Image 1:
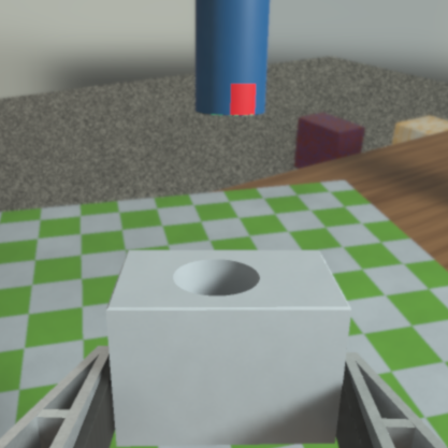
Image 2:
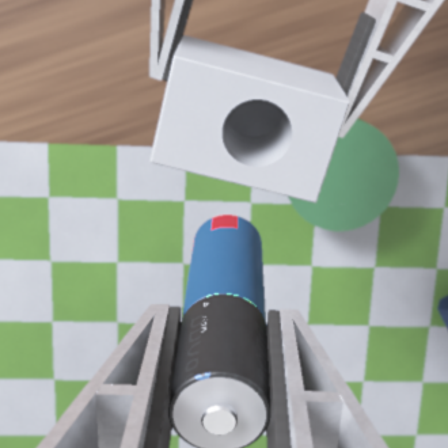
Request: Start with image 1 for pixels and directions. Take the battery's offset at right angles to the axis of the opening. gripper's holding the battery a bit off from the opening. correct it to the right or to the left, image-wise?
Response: to the left

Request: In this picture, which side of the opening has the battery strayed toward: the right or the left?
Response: It has strayed toward the right.

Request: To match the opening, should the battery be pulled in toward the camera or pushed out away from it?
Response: Pulled in
